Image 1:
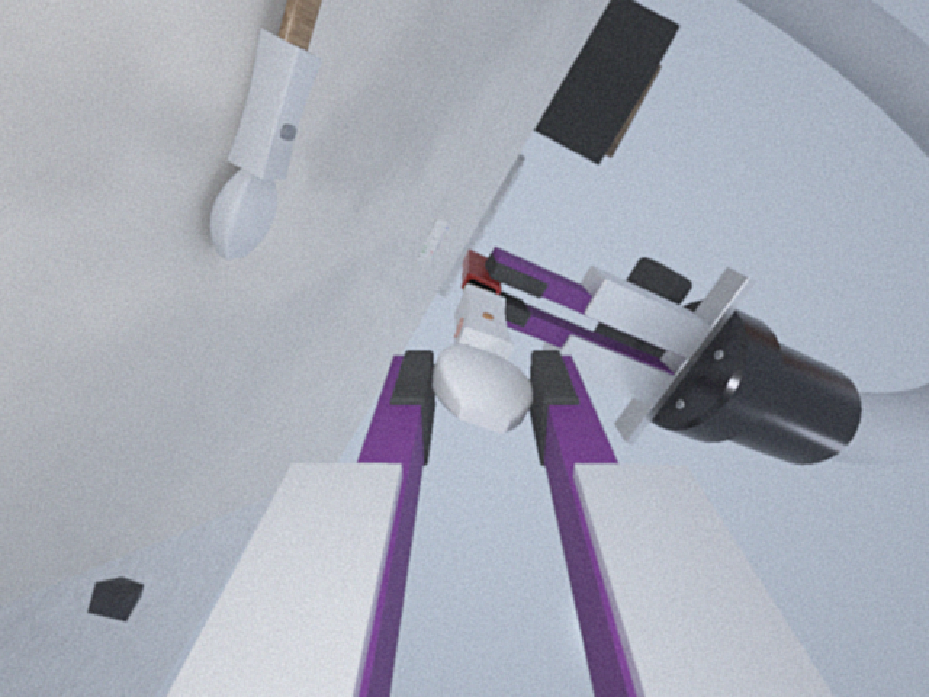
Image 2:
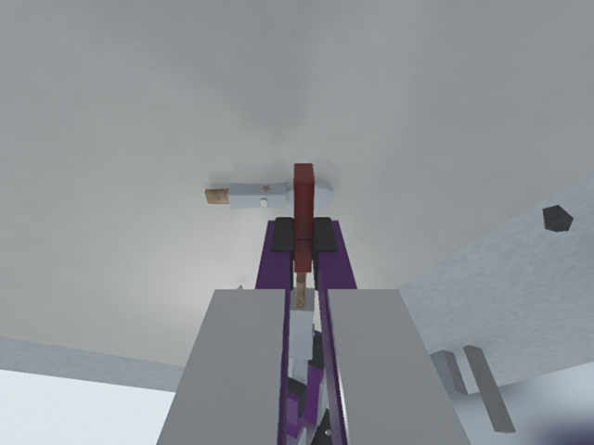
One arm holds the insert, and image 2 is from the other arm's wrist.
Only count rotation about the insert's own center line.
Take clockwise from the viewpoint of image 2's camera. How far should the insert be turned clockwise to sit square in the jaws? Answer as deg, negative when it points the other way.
+21.9
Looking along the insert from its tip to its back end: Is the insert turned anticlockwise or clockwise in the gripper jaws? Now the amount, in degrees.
anticlockwise, 21.9°
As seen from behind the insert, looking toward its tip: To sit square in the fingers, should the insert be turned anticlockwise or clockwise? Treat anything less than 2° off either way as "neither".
anticlockwise
